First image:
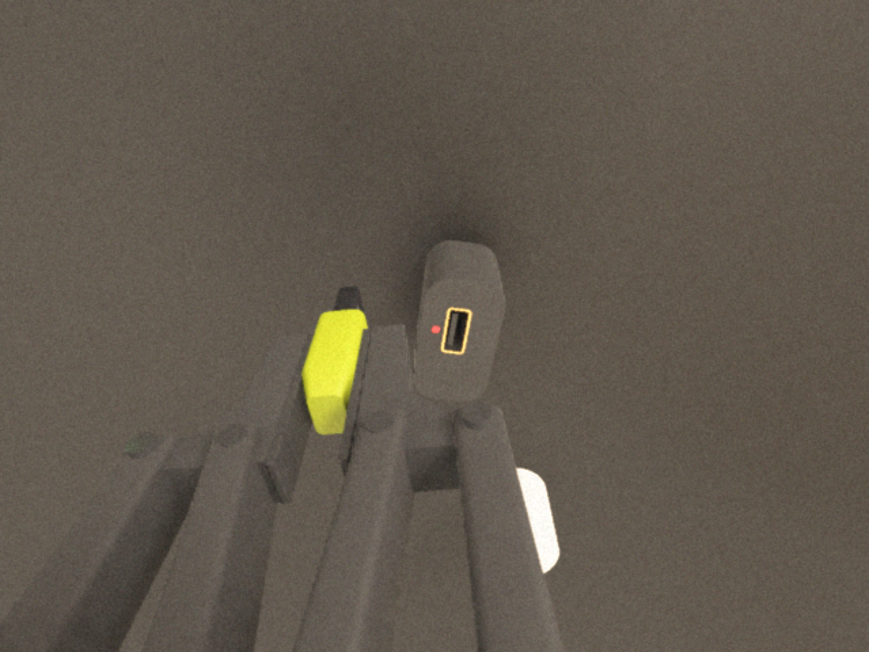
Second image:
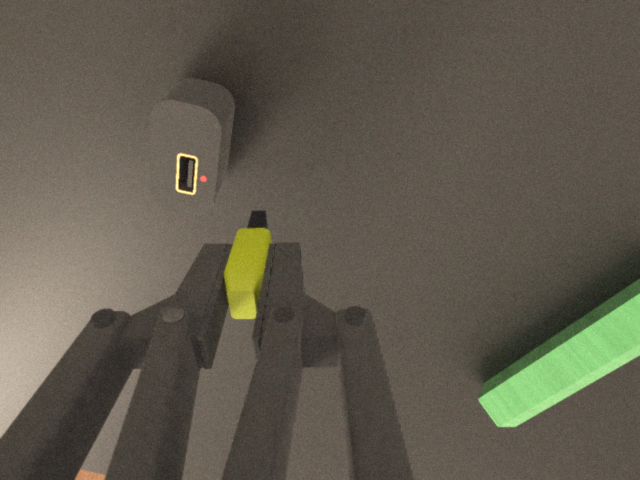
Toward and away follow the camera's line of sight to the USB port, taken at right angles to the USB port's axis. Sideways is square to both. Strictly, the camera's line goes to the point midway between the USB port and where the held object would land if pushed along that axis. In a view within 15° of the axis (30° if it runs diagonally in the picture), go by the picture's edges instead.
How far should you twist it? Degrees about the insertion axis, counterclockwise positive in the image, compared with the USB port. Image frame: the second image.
-15
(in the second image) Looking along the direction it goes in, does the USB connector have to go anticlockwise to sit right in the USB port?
No
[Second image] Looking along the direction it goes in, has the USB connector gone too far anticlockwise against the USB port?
Yes
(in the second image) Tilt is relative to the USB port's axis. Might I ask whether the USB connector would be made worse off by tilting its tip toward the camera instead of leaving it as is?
No
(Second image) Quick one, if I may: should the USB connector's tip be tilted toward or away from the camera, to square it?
Toward
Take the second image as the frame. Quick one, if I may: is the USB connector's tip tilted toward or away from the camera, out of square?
Away
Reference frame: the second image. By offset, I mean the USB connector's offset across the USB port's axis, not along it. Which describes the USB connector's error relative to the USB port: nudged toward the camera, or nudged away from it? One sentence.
It's nudged away from the camera.
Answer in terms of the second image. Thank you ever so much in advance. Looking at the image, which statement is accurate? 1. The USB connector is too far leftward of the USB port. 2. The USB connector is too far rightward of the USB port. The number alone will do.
2
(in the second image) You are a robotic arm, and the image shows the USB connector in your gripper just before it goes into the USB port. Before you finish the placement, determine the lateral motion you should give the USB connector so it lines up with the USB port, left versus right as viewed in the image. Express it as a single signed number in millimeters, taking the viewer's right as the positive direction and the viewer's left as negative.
-27 mm
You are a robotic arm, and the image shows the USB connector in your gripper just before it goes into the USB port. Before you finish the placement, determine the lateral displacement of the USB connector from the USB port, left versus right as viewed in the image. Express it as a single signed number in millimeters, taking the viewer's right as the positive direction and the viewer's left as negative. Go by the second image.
+27 mm
